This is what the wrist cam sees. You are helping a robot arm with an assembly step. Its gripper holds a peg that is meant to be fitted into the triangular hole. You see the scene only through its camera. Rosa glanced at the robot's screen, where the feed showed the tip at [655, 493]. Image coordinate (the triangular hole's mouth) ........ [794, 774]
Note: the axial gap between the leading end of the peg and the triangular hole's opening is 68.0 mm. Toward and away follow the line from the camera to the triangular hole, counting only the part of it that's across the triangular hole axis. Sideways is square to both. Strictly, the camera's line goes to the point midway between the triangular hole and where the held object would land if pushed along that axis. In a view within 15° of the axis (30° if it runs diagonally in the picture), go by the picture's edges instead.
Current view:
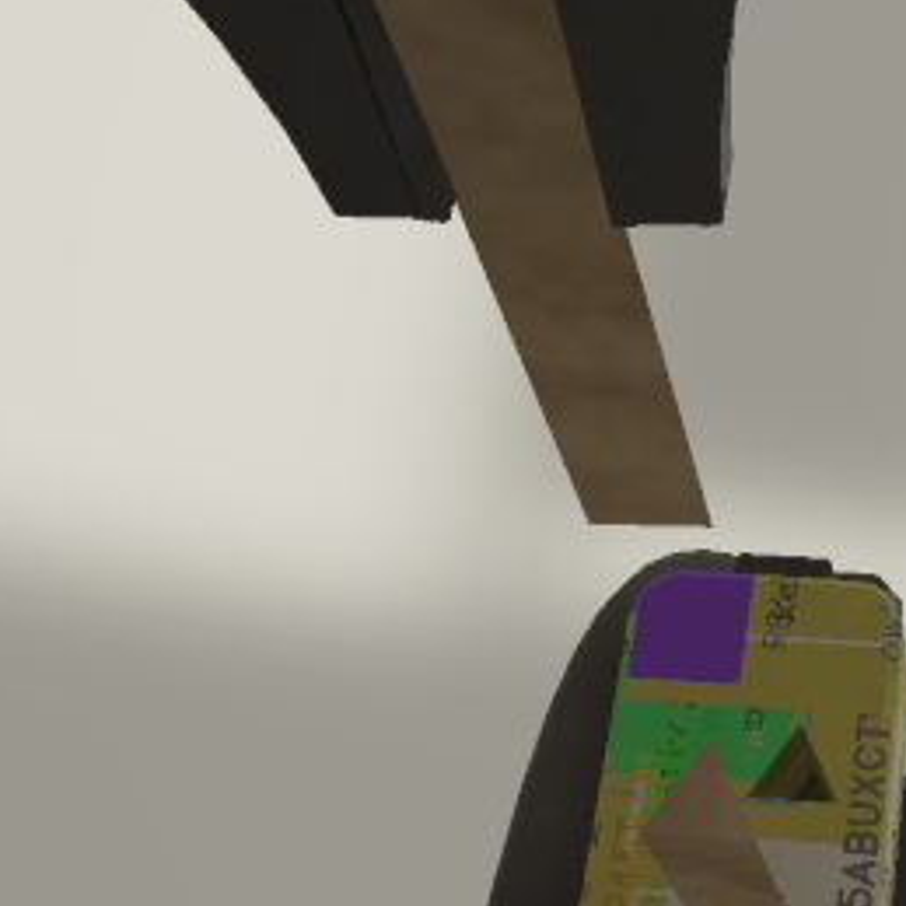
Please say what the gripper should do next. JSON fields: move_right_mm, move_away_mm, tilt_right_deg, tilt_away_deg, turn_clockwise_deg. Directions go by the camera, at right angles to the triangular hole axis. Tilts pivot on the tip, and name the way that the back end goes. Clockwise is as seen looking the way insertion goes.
{"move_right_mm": 3.1, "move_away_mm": -2.0, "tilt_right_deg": -1, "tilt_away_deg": -2, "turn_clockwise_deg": 2}
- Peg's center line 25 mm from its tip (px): [594, 314]
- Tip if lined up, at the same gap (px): [704, 502]
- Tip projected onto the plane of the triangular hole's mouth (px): [760, 767]
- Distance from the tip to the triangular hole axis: 3.7 mm
